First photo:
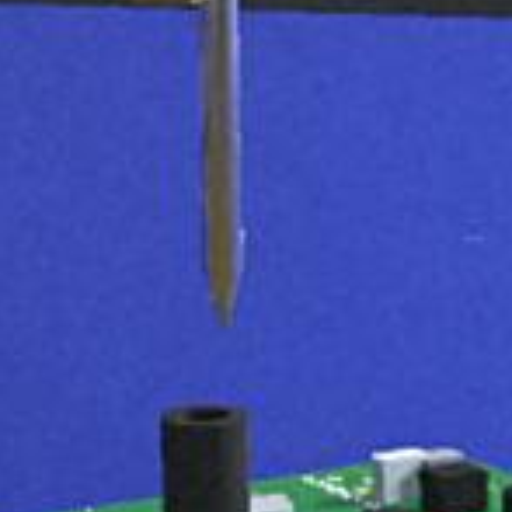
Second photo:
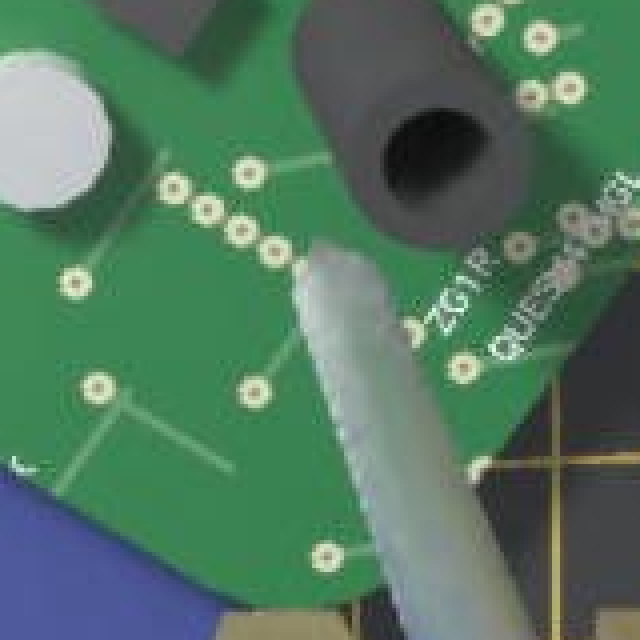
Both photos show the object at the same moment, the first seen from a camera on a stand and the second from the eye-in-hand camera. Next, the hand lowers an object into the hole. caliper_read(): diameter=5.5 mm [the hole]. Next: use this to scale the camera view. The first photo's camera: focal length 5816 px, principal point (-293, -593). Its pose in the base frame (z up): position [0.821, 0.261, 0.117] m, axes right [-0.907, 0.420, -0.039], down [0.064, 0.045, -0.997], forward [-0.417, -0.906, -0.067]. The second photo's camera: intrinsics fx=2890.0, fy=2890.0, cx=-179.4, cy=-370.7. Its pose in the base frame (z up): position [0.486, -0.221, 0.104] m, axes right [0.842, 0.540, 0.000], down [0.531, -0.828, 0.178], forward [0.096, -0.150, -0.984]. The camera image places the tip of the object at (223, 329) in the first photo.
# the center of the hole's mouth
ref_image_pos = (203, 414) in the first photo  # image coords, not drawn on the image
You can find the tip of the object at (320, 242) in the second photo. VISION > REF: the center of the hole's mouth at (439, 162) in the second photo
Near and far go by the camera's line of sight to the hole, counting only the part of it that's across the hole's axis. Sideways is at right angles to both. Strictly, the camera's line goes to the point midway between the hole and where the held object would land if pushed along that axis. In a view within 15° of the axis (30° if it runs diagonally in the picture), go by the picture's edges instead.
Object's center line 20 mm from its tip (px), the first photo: (219, 135)
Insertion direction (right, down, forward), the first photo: [0.04, 1.00, 0.07]
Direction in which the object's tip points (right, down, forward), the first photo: [0.02, 1.00, 0.05]
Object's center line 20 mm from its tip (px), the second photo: (397, 443)
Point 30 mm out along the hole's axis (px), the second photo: (610, 454)
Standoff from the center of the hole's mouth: 7.2 mm
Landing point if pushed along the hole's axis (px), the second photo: (294, 183)
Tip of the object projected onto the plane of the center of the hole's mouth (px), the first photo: (225, 399)

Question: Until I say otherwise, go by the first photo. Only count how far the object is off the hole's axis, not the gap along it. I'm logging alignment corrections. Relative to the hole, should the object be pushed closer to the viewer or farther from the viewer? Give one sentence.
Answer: It should be pushed closer to the viewer.

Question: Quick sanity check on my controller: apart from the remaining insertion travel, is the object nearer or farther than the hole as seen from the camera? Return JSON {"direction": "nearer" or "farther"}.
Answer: {"direction": "farther"}

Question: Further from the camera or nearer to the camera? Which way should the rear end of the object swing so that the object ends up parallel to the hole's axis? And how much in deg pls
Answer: 1° nearer

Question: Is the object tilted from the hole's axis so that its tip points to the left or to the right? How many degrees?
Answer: 1° left
